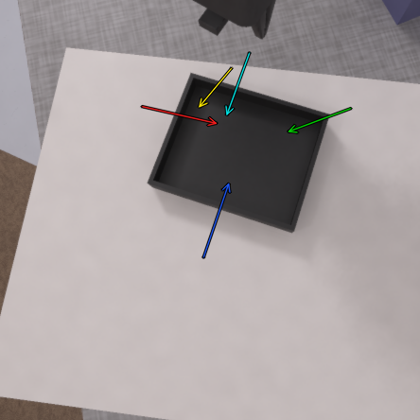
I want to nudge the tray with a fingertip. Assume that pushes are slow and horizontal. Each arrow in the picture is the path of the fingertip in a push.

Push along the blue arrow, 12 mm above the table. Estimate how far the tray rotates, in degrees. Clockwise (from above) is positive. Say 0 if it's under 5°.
0
